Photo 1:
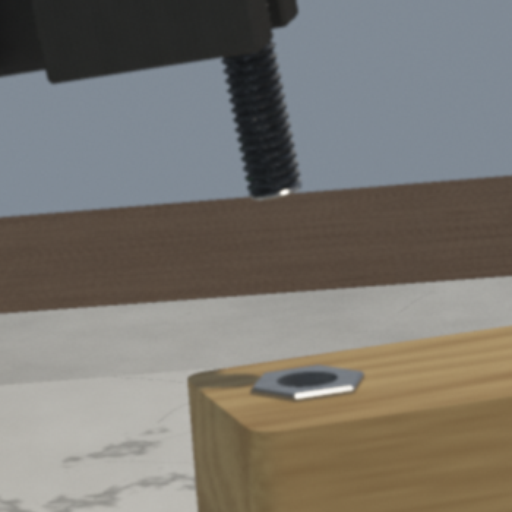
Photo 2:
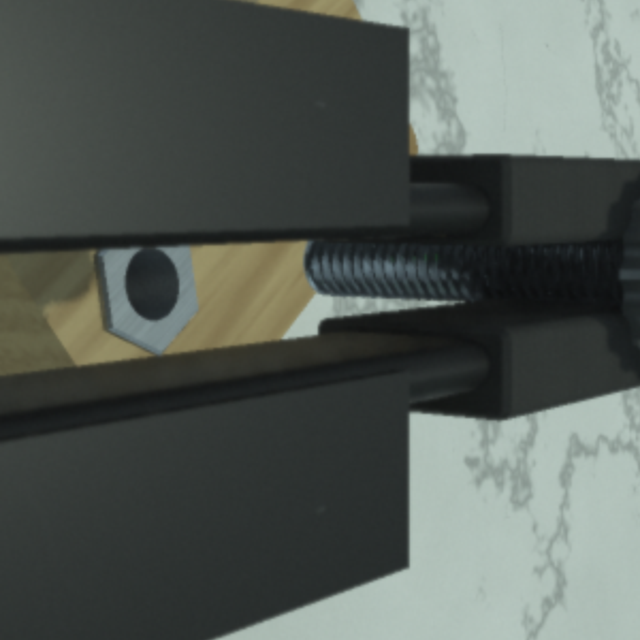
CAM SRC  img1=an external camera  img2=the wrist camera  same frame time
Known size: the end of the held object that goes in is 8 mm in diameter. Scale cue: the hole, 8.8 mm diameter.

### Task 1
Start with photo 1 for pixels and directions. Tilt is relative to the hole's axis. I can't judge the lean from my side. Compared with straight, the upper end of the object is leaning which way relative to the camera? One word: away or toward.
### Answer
toward
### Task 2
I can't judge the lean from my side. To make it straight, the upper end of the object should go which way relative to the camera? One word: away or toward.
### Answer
away
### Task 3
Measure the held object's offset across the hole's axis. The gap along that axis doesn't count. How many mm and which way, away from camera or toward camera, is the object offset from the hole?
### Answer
1 mm away from the camera.
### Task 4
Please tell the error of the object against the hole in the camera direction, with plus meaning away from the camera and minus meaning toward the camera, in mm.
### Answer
+1 mm
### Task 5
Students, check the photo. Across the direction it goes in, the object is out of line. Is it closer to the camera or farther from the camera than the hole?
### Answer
Farther
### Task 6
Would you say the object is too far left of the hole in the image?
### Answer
Yes
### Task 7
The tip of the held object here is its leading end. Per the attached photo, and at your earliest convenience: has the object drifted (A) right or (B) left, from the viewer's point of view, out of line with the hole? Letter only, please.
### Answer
B
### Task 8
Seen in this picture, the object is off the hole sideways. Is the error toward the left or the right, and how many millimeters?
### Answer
Toward the left, 3 mm
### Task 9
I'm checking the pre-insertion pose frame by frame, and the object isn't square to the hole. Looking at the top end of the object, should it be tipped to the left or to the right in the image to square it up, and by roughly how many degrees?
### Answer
To the right, about 7°
